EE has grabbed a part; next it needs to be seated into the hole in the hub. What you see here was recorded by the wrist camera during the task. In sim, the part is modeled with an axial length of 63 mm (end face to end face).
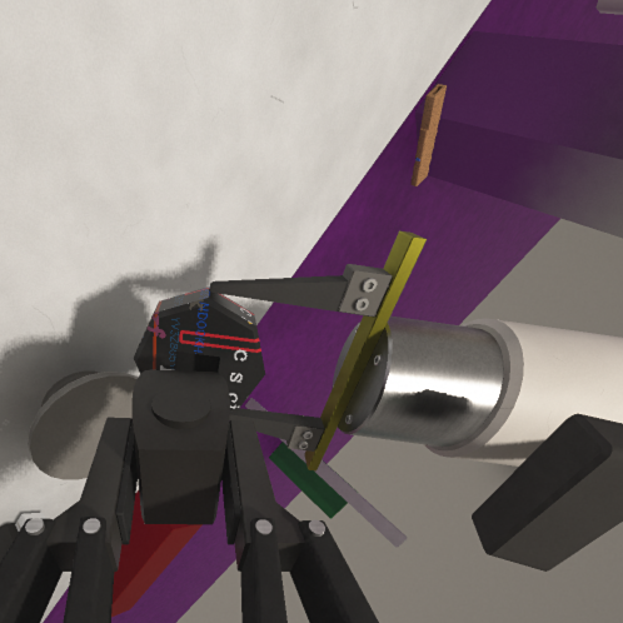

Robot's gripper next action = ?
Tilt the part's back end 4 deg left, pivoting on its leading end. Twist it 4 deg clockwise, as seen from its back end. Move the part 5.9 mm right and 2.3 mm closer to the camera. Then slide it straight in.

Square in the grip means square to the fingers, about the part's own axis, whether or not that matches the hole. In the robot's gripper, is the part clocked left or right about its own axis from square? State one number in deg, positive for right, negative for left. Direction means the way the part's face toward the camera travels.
0

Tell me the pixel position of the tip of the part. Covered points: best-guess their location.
[181, 390]

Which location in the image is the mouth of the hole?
[196, 374]

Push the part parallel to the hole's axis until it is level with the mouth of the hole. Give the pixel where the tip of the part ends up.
[183, 376]

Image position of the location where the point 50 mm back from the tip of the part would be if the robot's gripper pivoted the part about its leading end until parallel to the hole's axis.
[170, 463]

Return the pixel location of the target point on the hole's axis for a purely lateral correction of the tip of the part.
[194, 387]

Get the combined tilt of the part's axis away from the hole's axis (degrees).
4 deg
